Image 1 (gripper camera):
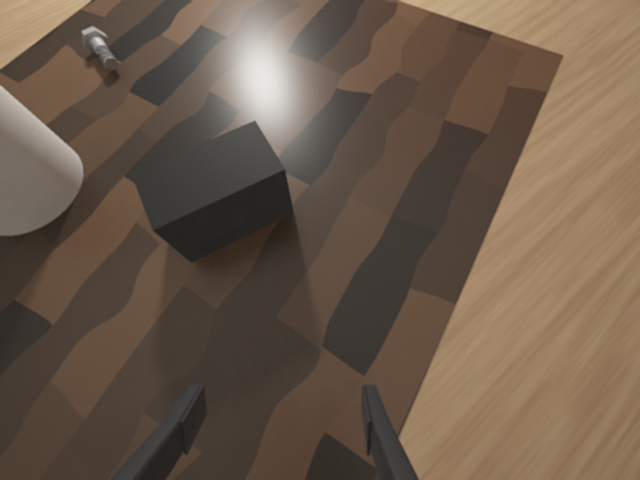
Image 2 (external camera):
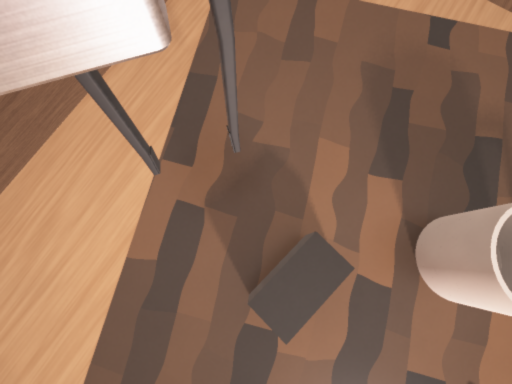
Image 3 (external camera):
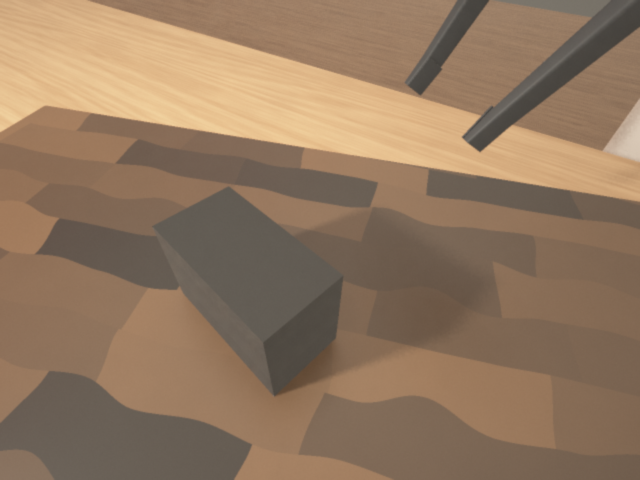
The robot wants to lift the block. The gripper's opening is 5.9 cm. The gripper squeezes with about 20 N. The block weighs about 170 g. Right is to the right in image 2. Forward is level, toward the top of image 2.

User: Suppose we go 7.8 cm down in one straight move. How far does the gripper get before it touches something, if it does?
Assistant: About 7.2 cm
